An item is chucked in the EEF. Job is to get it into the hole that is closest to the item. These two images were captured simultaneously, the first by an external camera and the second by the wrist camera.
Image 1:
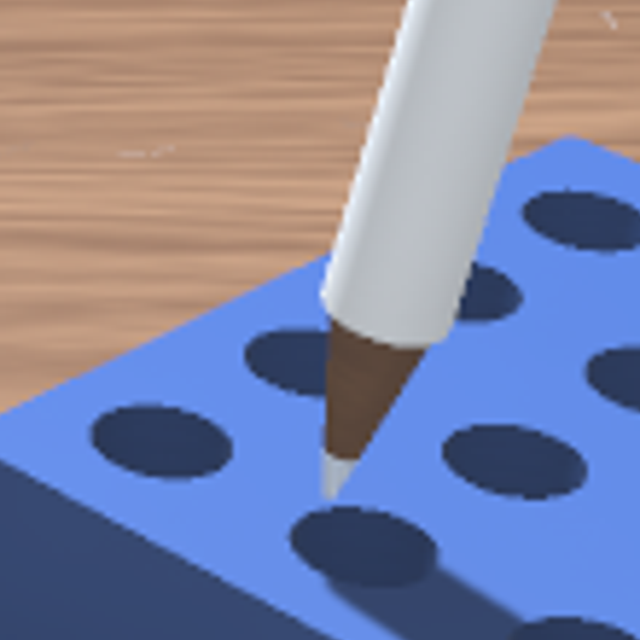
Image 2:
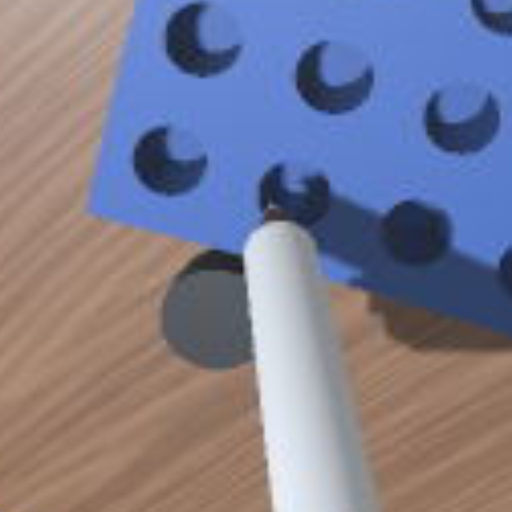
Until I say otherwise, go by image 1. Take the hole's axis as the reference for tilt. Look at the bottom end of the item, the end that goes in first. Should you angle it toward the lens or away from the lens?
toward
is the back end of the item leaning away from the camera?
no
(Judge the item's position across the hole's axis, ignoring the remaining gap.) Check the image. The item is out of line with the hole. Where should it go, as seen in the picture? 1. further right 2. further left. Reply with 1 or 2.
1
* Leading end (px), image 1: [328, 495]
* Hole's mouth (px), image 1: [364, 546]
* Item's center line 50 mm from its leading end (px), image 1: [435, 149]
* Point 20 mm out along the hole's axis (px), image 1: [386, 405]
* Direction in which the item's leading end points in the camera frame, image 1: [-0.16, 0.86, 0.49]
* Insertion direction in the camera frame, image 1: [-0.05, 0.90, 0.44]
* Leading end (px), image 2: [271, 206]
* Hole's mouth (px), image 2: [294, 195]
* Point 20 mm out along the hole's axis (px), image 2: [290, 227]
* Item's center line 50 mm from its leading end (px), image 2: [288, 301]
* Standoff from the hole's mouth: 6 mm
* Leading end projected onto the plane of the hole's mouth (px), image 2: [273, 197]
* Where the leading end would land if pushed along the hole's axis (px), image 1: [322, 535]
